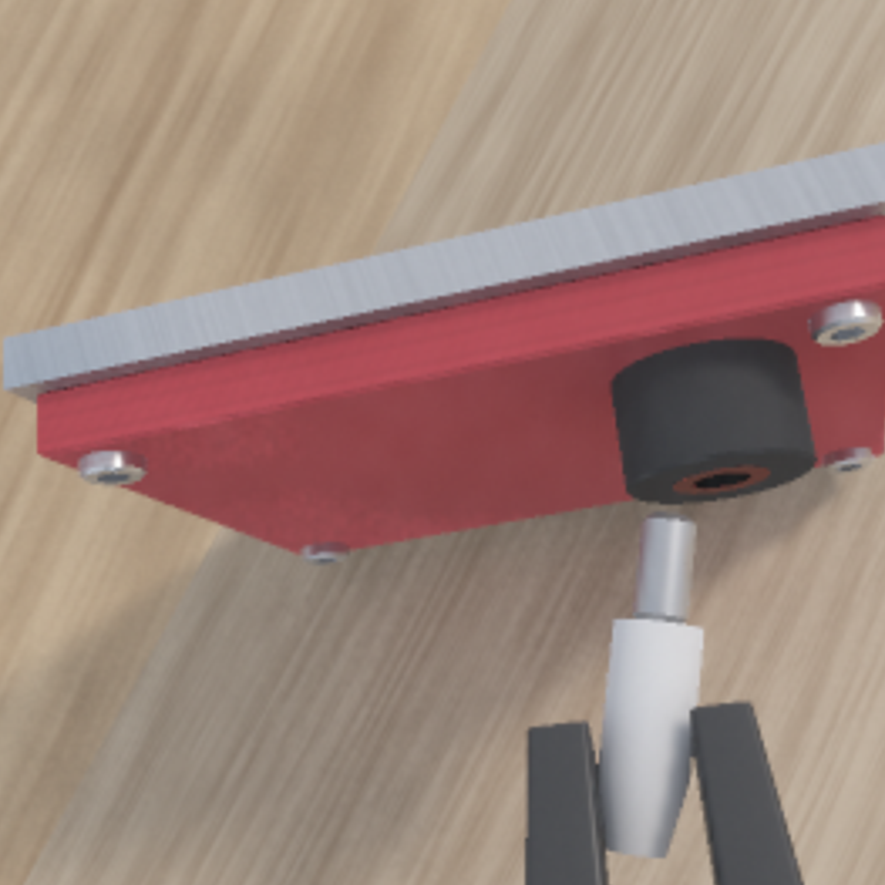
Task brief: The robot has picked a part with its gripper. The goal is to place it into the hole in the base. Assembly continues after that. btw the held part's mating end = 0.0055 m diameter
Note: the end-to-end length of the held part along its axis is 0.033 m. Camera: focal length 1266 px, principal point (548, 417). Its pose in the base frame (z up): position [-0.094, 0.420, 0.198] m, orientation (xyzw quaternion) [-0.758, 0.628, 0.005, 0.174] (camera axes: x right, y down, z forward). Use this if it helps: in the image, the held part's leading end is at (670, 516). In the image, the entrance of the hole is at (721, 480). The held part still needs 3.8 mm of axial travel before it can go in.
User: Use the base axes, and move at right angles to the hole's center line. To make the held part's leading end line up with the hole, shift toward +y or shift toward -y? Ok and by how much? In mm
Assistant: 5.1 mm -y

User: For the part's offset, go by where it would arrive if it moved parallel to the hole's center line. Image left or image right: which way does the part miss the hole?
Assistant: Image left

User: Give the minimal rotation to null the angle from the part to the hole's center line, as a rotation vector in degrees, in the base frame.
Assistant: [0, 0, 15]

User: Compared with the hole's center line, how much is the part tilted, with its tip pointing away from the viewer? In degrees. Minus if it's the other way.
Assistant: -1

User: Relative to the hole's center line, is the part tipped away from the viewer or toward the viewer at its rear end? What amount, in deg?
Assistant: 1° away

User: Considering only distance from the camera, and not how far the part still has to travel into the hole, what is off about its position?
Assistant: It is too close to the camera

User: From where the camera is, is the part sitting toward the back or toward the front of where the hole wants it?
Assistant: front

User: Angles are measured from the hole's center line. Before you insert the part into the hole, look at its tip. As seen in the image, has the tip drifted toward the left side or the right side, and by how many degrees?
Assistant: The right side, 15 degrees

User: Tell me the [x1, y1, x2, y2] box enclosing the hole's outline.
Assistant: [691, 471, 751, 488]

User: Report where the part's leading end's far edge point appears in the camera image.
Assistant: (671, 519)

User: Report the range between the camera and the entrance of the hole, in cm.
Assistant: 13.4 cm

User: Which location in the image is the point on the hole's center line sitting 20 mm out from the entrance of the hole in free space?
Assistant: (754, 672)

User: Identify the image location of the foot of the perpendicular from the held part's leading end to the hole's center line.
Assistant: (727, 515)

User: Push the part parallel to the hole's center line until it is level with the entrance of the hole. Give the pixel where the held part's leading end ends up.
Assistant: (664, 479)

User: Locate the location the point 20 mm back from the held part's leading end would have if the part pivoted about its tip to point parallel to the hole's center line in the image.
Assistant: (702, 717)
